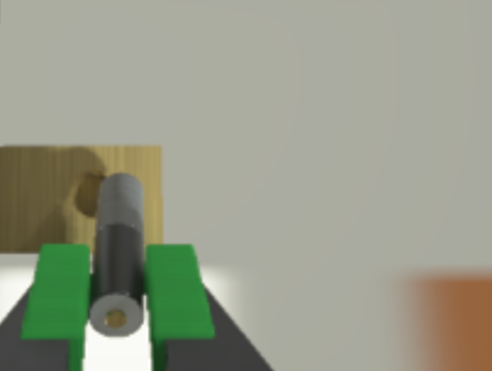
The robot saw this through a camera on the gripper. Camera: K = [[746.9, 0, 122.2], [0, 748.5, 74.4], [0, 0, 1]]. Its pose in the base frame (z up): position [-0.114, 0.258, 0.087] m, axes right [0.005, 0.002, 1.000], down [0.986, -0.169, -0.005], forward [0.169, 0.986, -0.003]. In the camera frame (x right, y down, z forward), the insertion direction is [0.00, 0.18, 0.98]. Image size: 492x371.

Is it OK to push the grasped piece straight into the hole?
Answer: Not yet. Swing the grasped piece's tail end 31 degrees up in the image, pivoting on its tip. Move the grasped piece 7.1 mm left. Then guide it straight in.
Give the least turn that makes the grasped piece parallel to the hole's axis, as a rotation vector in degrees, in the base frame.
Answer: [-1, 0, -31]
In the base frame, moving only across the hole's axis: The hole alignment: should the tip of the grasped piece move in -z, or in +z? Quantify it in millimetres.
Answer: -z, 7.1 mm
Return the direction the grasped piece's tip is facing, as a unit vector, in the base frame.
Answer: [-0.20, 0.98, 0.02]
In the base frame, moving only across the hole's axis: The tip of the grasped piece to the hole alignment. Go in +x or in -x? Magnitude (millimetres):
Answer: +x, 0.4 mm
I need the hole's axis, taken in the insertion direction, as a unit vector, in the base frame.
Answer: [0.34, 0.94, 0.00]
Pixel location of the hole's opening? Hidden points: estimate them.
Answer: (93, 194)
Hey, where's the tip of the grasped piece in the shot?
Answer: (121, 191)
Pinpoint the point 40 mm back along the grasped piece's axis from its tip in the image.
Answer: (116, 302)
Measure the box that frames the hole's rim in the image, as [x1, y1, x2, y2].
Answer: [71, 172, 115, 216]
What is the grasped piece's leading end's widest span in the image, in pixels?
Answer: 43 px
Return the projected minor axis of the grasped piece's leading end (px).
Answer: 38 px
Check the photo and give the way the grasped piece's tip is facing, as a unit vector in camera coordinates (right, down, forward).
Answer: [0.02, -0.36, 0.93]
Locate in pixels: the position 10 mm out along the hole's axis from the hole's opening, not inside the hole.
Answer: (91, 193)
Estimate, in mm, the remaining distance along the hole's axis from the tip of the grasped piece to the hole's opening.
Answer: Can't tell exactly from nearly end-on: about 0 to 20 mm. A look from the side would settle it.
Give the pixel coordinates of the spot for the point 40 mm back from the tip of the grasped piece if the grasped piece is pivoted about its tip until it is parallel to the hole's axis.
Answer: (120, 186)
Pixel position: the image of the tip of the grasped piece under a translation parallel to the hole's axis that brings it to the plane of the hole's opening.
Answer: (121, 192)
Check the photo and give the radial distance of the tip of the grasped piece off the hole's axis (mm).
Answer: 7.1 mm
